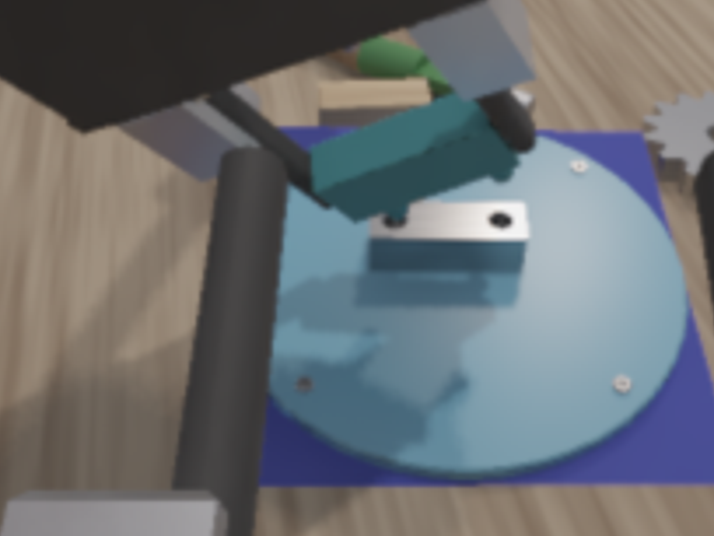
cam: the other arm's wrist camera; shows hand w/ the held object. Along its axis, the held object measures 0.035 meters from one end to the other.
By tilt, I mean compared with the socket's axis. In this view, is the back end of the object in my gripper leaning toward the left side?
Yes
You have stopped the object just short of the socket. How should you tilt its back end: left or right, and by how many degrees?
Right, 24.3°
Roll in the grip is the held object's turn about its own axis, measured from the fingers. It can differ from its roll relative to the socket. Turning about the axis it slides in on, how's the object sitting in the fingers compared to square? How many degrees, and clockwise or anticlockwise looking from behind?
4.1 degrees anticlockwise
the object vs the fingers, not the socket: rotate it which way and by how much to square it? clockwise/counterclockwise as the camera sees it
clockwise, 4.1°
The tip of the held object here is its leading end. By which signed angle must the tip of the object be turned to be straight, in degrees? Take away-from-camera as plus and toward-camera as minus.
-23.7°
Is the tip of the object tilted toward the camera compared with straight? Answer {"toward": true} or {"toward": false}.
{"toward": false}
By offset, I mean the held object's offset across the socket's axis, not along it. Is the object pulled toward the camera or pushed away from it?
pulled
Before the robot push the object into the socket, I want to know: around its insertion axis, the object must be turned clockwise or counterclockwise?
Clockwise
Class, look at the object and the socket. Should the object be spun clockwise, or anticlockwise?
clockwise
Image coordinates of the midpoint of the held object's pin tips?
(451, 192)
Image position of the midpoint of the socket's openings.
(447, 219)
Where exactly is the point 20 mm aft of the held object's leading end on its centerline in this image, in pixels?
(421, 162)
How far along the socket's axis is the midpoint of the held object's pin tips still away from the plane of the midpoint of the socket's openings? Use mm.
17.9 mm
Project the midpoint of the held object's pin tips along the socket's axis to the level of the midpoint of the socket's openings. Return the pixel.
(448, 237)
